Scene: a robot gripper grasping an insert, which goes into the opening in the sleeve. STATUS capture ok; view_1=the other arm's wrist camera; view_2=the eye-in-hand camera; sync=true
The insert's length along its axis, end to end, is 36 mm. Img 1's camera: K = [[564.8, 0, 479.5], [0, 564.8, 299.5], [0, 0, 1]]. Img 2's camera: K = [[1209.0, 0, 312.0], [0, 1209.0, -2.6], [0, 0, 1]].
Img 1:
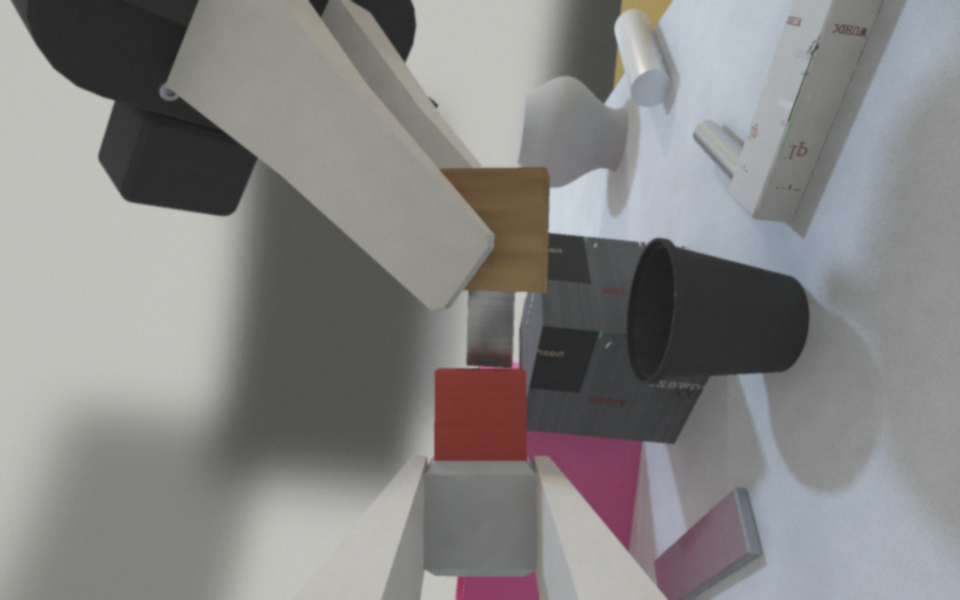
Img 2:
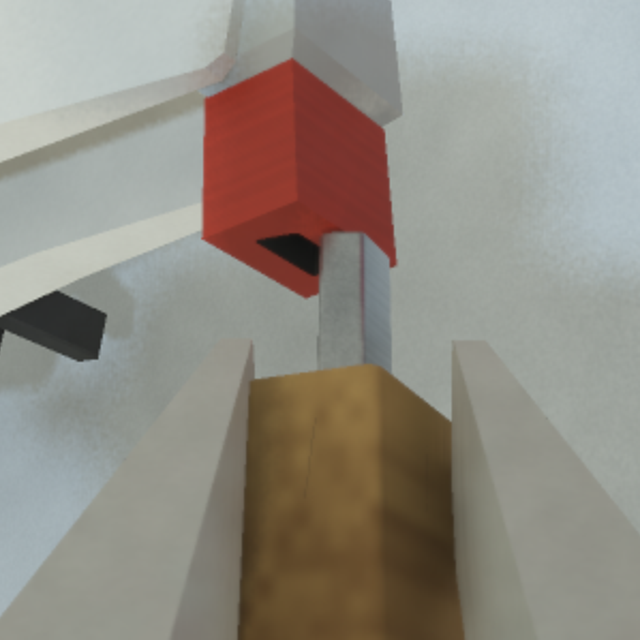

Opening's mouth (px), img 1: [480, 369]
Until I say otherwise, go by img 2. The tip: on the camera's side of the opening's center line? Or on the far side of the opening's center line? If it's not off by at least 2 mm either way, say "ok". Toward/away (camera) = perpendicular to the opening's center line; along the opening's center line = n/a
ok
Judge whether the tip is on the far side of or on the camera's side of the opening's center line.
Camera's side
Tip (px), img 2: [357, 248]
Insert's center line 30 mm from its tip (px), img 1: [495, 208]
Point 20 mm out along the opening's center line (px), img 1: [480, 260]
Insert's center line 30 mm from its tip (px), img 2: [360, 614]
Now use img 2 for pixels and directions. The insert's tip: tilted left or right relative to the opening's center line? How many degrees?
Right, 3°
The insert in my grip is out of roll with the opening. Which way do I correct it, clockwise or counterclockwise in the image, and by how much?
Counterclockwise, by 11°.
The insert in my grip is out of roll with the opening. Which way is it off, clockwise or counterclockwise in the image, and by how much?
Clockwise, by 11°.
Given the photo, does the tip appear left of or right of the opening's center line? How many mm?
Right, 5.2 mm
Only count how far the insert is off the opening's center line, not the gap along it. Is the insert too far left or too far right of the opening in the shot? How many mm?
Right, 5.2 mm
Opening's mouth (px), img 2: [301, 252]
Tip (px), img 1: [490, 365]
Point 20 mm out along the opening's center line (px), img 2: [310, 474]
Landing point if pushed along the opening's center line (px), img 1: [490, 368]
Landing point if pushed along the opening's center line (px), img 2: [357, 243]
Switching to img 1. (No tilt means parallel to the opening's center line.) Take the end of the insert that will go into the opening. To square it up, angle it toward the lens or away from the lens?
Toward the lens
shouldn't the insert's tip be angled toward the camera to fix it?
yes
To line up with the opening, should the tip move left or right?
Left
